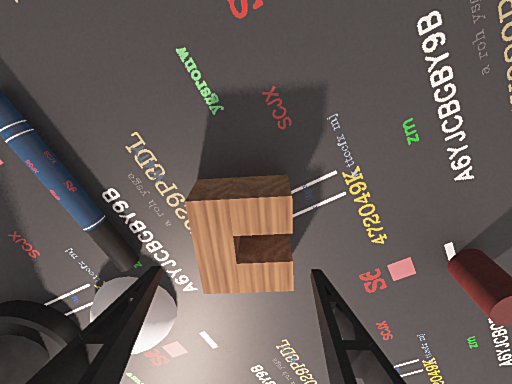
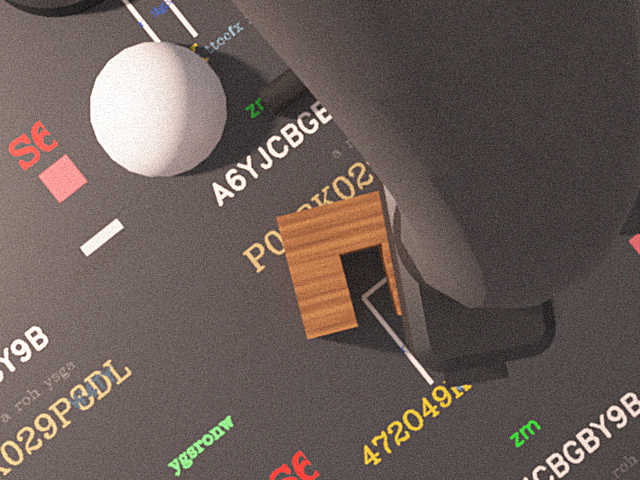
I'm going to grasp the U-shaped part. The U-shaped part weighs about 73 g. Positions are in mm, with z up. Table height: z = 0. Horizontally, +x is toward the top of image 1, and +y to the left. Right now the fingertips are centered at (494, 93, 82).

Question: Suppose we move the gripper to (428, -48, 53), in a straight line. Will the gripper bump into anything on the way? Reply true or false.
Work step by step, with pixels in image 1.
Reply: Path of the gripper's tip: (236, 271) to (470, 324)
Height above the table: 82 mm to 53 mm
Nothing is in the way.
Answer: false

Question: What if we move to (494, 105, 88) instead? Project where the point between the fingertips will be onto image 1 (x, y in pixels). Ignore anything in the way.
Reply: (207, 282)

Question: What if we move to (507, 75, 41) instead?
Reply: (276, 201)

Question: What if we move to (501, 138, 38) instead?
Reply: (163, 207)

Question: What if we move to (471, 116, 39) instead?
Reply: (206, 250)

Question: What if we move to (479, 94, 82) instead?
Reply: (236, 297)

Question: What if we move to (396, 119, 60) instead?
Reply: (205, 363)

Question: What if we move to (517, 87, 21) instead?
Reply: (253, 170)

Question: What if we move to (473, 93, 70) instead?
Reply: (239, 287)
